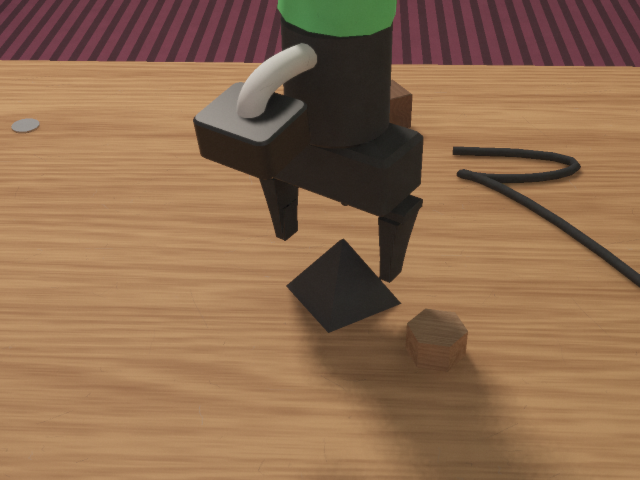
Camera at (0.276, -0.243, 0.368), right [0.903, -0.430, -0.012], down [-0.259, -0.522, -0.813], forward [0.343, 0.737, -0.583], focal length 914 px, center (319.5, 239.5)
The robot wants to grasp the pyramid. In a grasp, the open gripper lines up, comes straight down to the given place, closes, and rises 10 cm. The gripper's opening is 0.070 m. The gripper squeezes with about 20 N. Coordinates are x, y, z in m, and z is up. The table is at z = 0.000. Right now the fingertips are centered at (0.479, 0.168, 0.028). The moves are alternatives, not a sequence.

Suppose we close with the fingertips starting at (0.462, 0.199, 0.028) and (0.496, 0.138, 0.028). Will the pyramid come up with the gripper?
No.

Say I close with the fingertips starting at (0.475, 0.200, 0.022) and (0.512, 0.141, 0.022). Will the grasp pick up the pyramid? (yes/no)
no

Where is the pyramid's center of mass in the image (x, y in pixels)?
(342, 280)
